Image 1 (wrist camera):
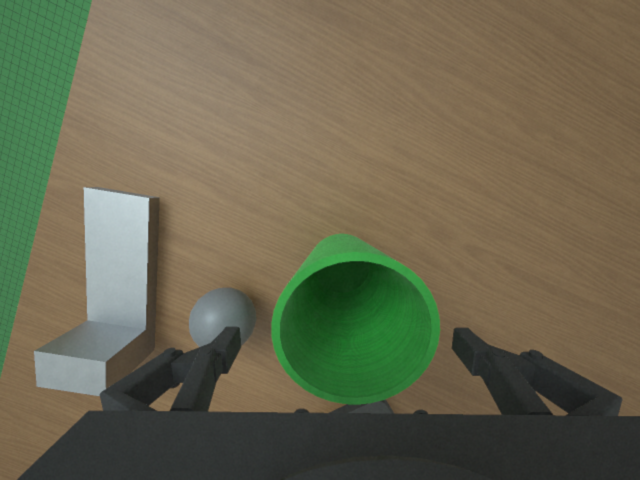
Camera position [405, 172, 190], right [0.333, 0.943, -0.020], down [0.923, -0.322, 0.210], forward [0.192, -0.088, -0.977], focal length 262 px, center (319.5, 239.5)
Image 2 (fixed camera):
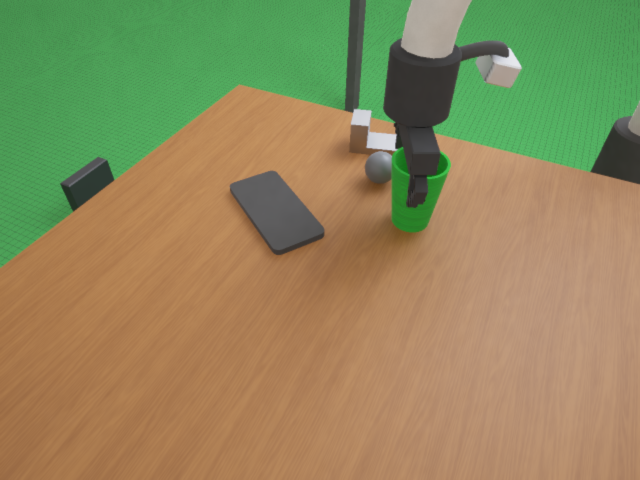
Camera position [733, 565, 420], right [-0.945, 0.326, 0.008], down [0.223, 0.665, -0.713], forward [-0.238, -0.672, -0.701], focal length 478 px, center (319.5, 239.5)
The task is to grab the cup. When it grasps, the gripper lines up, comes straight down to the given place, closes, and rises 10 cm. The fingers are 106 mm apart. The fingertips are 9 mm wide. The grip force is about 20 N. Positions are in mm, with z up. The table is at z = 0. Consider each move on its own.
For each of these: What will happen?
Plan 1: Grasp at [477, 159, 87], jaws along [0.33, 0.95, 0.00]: It's held firmly, and lifts cleanly.
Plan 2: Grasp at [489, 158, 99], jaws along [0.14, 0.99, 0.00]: The fingers miss it, and close on air.
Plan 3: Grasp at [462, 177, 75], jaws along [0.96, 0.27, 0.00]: It's held firmly, and lifts cleanly.
